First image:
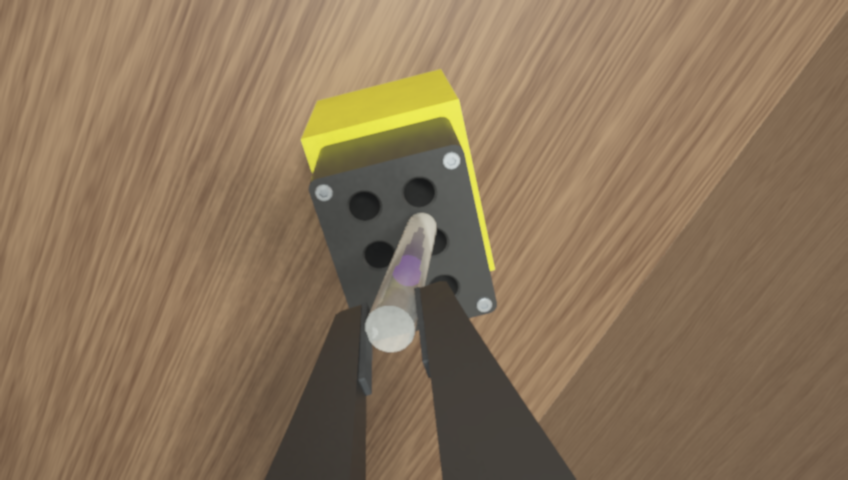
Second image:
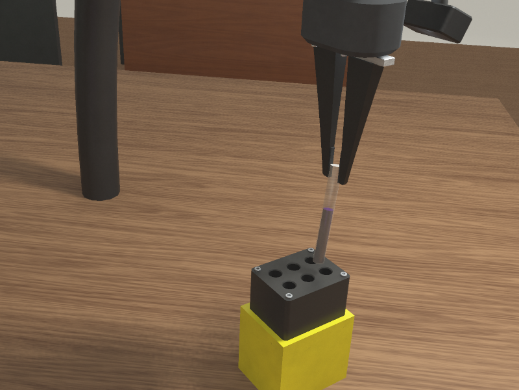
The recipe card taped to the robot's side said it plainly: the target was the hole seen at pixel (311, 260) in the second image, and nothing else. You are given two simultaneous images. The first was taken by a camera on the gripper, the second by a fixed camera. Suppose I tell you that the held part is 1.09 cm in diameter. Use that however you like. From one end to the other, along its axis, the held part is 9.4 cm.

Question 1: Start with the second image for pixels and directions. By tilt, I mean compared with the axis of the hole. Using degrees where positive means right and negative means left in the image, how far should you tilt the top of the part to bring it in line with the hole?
-4.7°
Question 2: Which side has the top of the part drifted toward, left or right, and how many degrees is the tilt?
Right, 4.7°
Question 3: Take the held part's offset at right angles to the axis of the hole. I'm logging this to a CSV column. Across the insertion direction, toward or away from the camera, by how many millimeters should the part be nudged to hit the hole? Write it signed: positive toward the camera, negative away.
-20
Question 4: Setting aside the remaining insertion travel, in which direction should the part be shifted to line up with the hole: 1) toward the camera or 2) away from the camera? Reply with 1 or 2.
2
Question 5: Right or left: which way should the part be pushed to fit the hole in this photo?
It should be pushed to the left.
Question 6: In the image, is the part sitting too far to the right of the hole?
Yes
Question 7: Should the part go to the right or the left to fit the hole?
It should go to the left.
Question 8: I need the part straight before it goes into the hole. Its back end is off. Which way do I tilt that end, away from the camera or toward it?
Toward the camera.
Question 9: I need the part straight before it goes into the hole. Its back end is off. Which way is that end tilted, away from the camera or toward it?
Away from the camera.
